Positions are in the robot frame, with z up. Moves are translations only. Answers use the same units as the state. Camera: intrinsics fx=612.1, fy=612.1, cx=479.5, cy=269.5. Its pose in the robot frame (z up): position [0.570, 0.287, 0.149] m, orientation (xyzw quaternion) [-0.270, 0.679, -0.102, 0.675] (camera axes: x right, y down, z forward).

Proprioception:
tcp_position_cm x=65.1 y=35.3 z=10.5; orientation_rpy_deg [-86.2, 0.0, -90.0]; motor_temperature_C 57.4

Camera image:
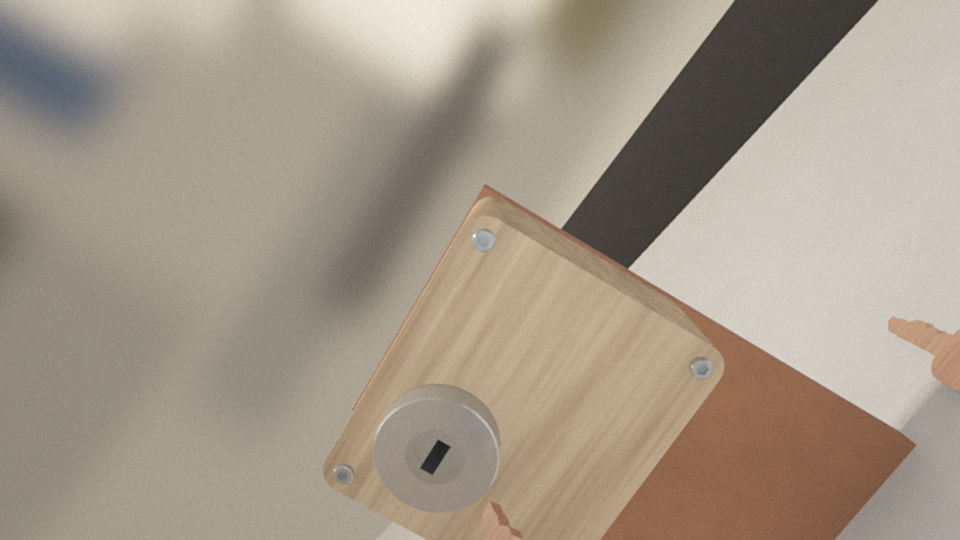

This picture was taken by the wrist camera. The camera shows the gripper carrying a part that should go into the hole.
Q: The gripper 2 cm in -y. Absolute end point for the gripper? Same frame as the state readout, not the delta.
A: x=65.1 y=33.3 z=10.5
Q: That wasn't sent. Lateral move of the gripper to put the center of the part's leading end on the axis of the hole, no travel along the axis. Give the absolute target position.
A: x=65.1 y=35.6 z=11.9
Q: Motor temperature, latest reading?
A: 57.4 C
